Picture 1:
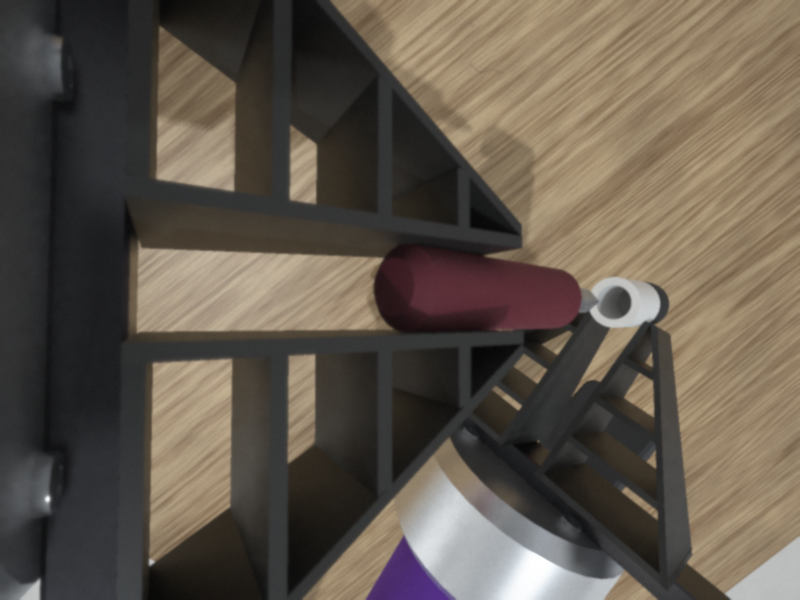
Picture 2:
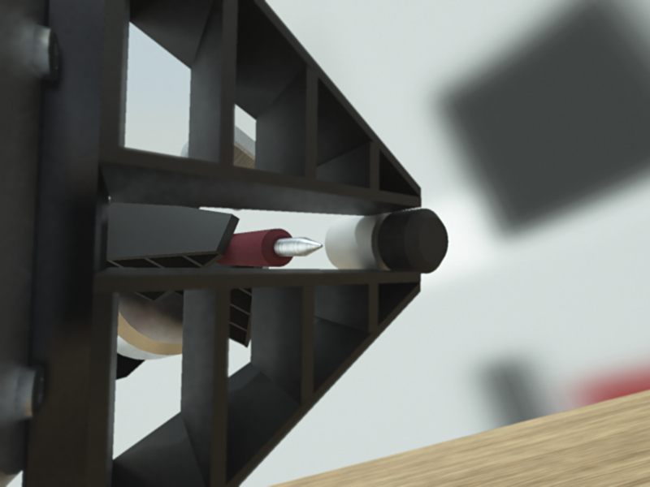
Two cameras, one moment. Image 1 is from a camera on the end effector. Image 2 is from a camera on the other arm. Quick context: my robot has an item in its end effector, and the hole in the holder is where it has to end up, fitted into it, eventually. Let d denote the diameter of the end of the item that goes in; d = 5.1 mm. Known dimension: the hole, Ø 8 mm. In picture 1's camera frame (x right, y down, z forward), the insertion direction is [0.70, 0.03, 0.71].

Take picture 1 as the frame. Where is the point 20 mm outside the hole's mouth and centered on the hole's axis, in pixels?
[576, 300]
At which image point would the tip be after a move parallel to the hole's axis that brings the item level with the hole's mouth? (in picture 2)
[345, 245]
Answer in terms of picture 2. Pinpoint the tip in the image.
[321, 245]
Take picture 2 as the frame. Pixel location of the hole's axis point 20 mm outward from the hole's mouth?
[297, 246]
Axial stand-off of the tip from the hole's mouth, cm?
0.9 cm
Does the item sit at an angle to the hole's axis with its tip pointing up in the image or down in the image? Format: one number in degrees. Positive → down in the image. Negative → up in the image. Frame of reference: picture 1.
0.3
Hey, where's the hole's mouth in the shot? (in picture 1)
[613, 302]
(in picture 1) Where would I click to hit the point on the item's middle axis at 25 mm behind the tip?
[542, 297]
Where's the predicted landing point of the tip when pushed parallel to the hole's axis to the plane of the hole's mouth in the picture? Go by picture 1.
[612, 302]
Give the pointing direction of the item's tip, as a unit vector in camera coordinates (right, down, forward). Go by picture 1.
[0.70, 0.03, 0.71]
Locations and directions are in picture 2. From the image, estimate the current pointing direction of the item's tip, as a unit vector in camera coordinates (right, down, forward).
[0.60, -0.03, -0.80]
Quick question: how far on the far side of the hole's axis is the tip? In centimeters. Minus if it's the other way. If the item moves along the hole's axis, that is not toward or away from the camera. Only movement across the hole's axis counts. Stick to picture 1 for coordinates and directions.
0.0
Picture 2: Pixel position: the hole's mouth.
[345, 244]
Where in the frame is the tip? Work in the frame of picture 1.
[597, 301]
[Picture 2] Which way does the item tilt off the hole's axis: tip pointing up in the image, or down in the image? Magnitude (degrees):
0.2° up
